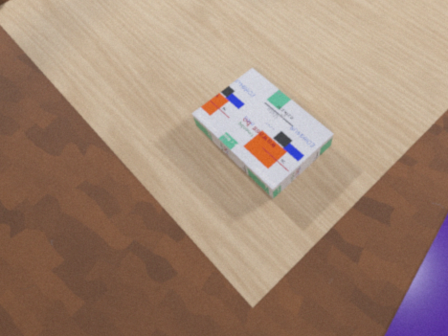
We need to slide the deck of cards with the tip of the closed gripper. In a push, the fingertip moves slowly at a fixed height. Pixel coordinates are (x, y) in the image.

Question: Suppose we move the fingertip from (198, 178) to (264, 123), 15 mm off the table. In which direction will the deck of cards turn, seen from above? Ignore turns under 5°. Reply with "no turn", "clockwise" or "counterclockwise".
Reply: no turn
